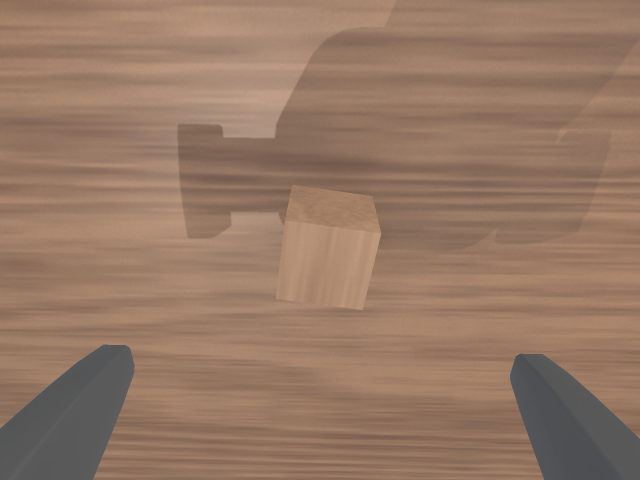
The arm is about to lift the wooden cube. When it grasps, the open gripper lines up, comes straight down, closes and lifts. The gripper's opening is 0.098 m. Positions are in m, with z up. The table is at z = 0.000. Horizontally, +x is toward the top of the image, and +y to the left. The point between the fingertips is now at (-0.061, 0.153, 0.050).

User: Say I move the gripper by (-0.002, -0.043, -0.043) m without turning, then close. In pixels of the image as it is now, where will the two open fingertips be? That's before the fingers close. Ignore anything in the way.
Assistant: (307, 275) and (590, 281)

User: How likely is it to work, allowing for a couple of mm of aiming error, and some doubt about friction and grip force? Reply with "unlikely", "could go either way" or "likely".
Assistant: unlikely

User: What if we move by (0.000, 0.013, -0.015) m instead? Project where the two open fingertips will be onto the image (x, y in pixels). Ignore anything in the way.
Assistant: (107, 319) and (446, 326)
